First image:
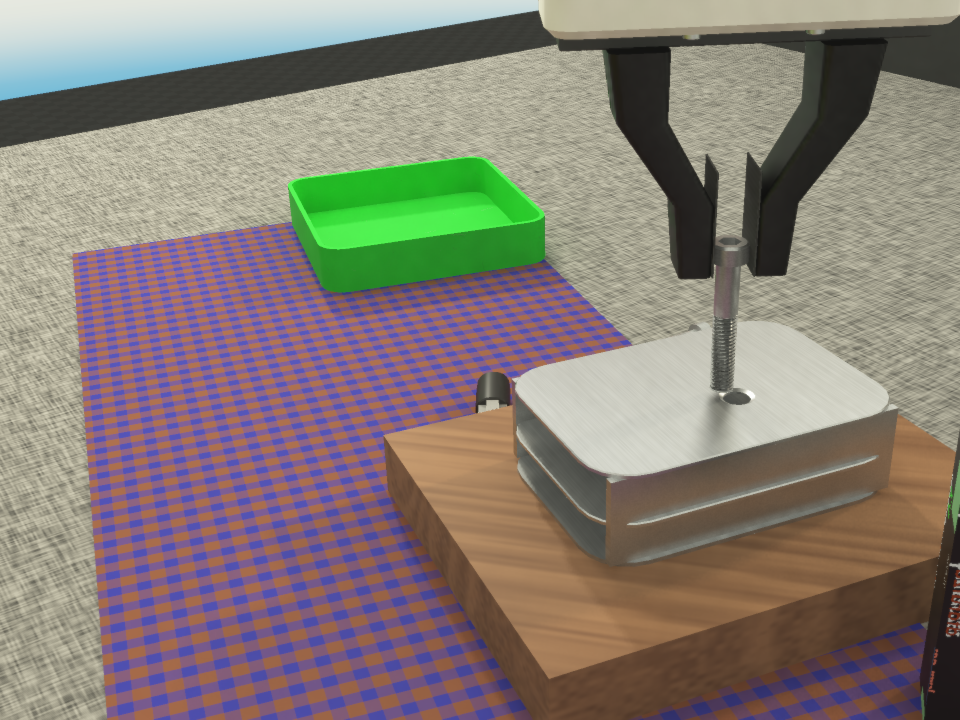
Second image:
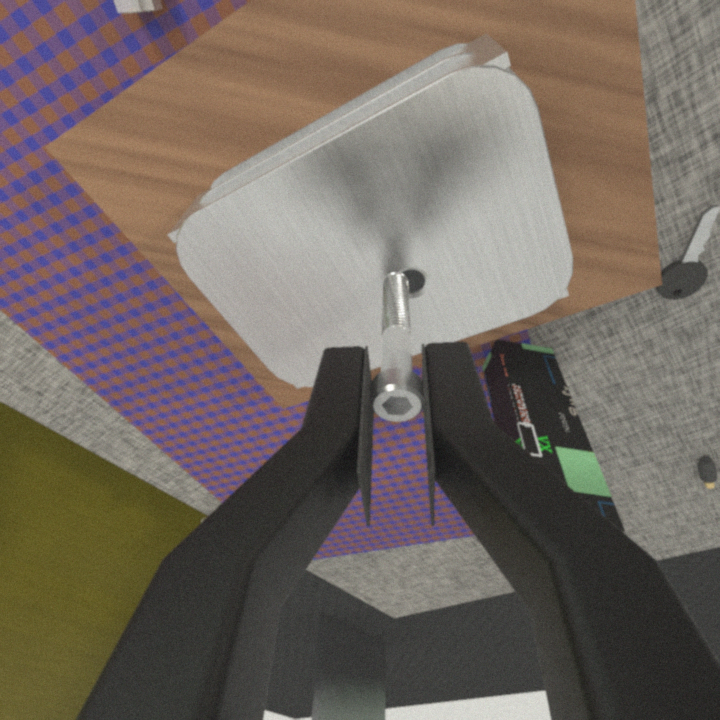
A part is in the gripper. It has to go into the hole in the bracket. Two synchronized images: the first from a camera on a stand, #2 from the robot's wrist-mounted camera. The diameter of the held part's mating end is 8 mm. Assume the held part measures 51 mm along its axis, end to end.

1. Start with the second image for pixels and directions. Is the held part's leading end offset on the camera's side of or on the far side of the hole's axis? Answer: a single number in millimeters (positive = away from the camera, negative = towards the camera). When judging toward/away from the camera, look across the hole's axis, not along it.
-2

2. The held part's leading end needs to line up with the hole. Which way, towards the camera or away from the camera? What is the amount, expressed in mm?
2 mm away
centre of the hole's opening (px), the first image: (736, 396)
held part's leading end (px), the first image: (721, 387)
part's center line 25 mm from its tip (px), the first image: (725, 318)
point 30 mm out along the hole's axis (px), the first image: (742, 312)
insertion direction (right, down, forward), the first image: [0.04, 0.89, 0.45]
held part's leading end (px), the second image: (395, 282)
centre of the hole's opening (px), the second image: (411, 283)
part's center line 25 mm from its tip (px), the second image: (396, 333)
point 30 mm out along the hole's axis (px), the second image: (414, 344)
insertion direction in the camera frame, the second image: [0.05, -0.67, 0.74]
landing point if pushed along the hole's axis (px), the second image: (395, 278)
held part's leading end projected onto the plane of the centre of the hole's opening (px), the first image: (720, 393)
